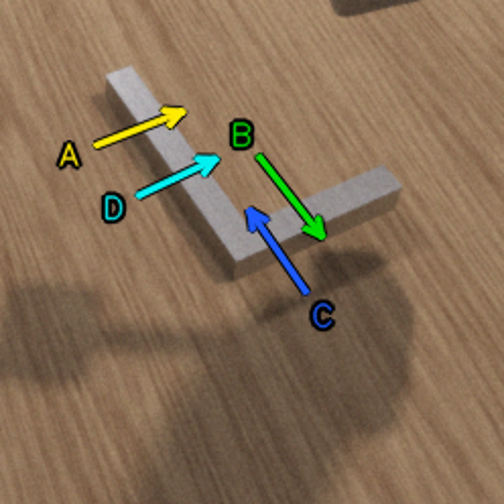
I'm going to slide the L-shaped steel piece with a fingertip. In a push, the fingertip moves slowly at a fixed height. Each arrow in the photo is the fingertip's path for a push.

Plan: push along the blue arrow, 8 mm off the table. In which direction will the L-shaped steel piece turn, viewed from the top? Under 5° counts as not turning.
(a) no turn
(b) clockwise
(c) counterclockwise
a
